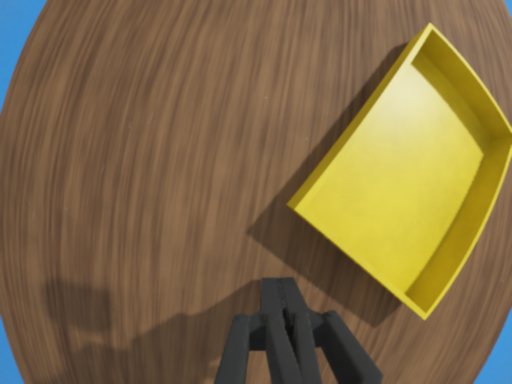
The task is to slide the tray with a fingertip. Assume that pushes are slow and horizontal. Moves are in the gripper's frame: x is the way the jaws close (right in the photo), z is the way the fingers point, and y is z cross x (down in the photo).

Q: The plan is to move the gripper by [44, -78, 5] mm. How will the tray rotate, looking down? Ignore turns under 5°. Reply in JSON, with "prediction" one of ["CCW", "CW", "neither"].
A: {"prediction": "CW"}
